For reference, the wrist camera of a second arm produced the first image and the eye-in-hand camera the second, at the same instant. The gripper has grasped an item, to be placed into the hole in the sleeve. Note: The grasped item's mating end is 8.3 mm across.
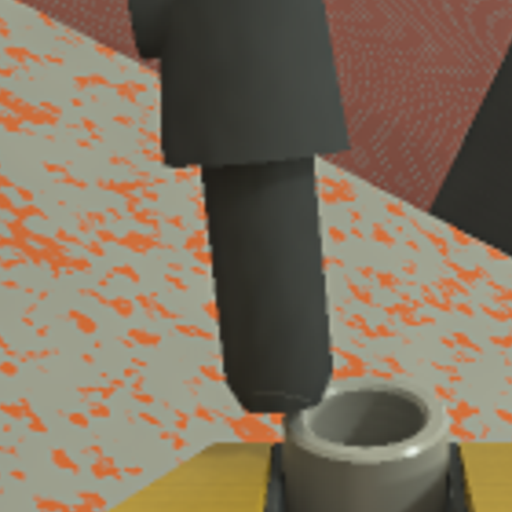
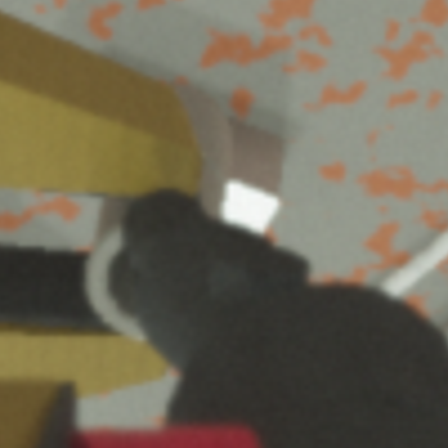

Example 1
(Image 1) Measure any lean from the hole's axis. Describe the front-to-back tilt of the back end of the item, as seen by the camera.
Leaning away from the camera

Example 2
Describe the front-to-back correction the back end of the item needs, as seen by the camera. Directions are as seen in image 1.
Leaning toward the camera

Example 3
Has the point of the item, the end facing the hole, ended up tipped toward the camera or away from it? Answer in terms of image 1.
Toward the camera

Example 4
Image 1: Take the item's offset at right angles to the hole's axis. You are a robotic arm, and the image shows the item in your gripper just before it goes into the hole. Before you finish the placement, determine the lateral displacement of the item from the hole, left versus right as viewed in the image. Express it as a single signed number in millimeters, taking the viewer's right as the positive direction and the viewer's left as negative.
-6.4 mm

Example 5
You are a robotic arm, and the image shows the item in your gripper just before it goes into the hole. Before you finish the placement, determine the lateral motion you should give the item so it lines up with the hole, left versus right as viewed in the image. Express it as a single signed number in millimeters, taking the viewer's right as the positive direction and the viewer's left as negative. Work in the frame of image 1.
+6.4 mm

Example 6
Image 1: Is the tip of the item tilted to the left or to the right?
The tip is tilted to the right.

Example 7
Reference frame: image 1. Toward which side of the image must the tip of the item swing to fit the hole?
Left

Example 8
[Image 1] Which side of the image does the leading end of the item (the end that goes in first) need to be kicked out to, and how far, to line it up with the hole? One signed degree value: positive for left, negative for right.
4.3°
